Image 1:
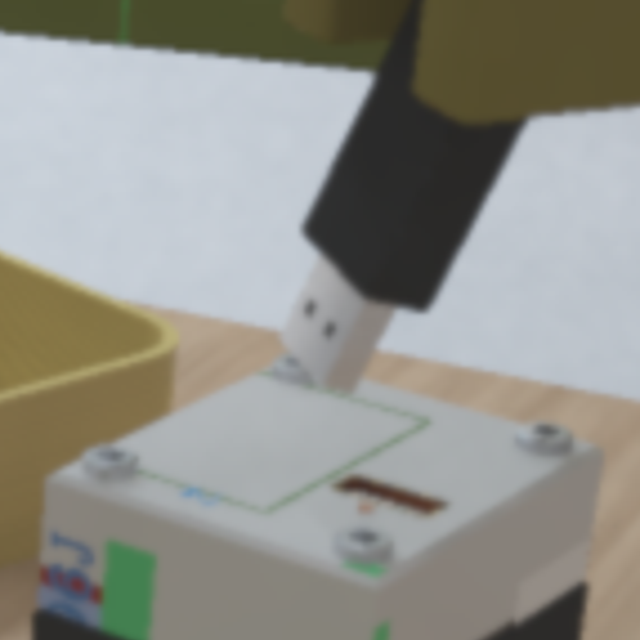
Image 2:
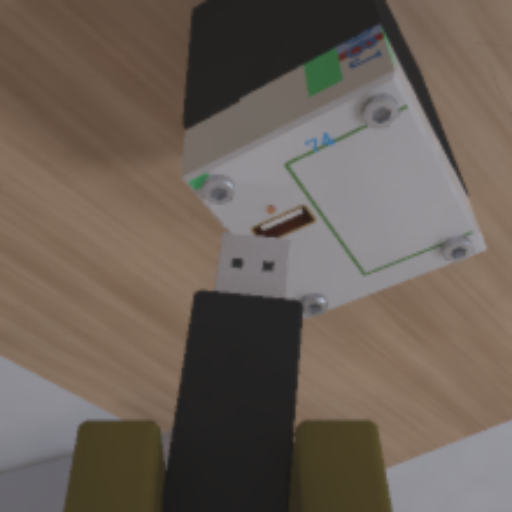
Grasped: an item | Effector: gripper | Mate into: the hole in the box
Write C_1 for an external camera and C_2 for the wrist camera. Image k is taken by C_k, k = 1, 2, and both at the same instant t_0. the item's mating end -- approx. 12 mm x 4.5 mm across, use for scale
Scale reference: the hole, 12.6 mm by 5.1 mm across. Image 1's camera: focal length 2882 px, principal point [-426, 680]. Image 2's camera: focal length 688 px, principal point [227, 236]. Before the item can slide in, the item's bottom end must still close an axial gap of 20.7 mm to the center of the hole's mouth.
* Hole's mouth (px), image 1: [389, 495]
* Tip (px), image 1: [314, 367]
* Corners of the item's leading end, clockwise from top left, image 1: [276, 339], [309, 346], [353, 396], [319, 388]
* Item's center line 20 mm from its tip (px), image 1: [394, 208]
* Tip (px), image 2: [255, 241]
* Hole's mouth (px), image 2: [283, 224]
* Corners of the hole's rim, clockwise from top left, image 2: [251, 228], [304, 205], [315, 220], [263, 243]
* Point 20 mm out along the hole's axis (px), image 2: [289, 295]
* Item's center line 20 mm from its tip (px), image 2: [243, 349]
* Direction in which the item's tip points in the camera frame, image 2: [0.12, -0.88, 0.46]
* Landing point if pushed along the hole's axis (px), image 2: [252, 168]
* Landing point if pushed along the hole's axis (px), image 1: [297, 533]
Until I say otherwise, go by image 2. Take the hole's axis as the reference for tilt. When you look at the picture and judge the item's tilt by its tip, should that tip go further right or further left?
The tip should go further left.
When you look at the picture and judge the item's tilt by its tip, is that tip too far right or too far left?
The tip is too far right.
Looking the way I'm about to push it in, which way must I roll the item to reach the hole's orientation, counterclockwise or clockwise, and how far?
Counterclockwise, 32°.
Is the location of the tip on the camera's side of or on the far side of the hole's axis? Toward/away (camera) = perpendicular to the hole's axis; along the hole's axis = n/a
Camera's side
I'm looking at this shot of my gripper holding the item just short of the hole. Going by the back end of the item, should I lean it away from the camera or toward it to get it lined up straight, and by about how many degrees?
Toward the camera, 18°
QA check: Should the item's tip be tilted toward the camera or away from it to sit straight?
The tip should be tilted 18° away from the camera.
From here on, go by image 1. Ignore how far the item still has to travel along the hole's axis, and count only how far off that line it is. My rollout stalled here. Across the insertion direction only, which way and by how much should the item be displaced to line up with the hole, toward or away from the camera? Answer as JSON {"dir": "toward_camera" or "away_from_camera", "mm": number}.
{"dir": "away_from_camera", "mm": 13}
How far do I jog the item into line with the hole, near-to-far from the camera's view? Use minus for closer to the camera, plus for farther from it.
+13 mm
